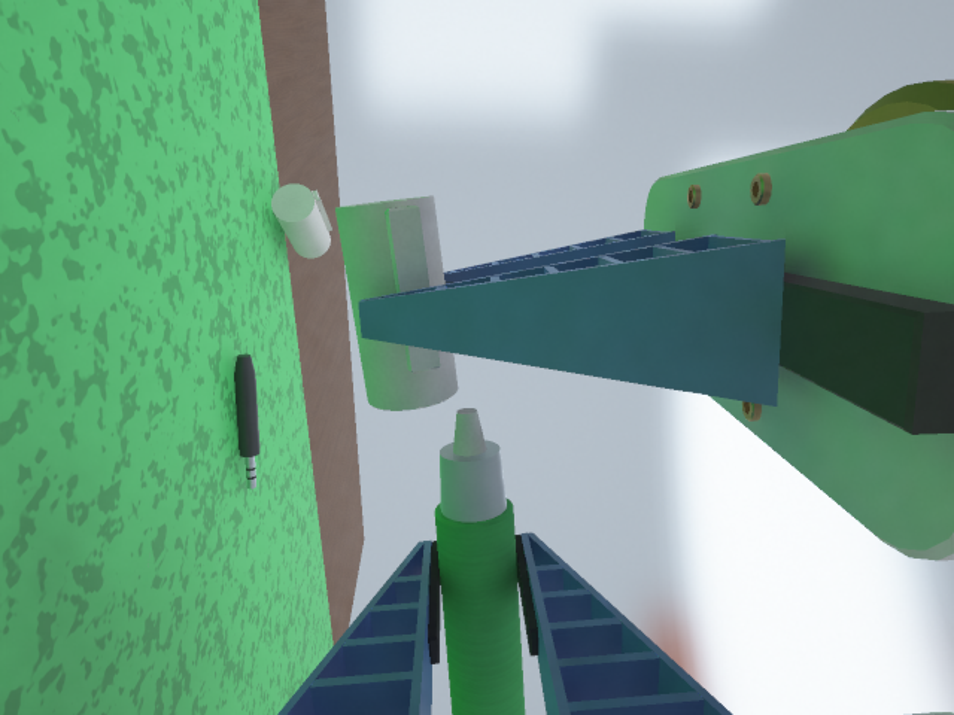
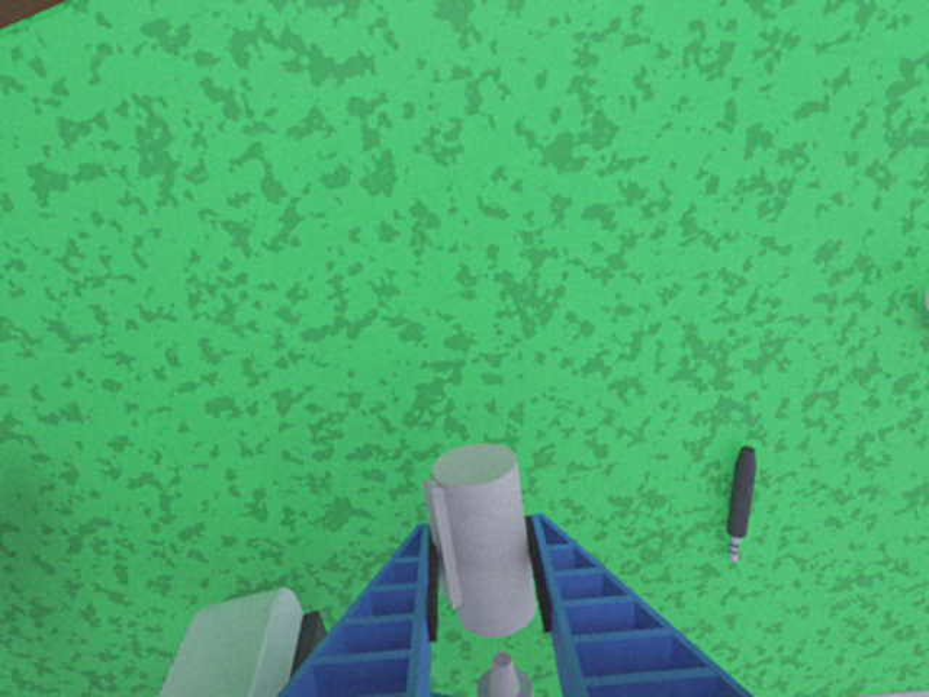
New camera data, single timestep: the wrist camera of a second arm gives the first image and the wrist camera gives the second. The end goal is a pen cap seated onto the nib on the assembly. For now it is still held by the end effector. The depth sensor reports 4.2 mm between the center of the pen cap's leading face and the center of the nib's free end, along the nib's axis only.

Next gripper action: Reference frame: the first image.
Swing the pen cap's tail end 3 degrees right and 3 degrees away from the camera, pivoting on its leading end. Move the pen cap 10.7 mm right and 1.1 mm toward the camera. Then guide it straight on.
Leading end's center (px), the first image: (413,394)
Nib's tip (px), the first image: (466,410)
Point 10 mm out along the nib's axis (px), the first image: (463,363)
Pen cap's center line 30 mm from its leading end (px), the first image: (391,248)
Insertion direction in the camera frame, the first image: [0.07, 0.97, 0.22]
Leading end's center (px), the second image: (496,608)
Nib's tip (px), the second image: (502,659)
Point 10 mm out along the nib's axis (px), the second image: (499,624)
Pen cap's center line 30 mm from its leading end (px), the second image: (479,498)
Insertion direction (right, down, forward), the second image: [0.08, 0.94, 0.34]
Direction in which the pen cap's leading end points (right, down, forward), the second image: [0.14, 0.94, 0.30]
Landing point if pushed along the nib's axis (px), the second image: (497,622)
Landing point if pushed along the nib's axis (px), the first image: (415,413)
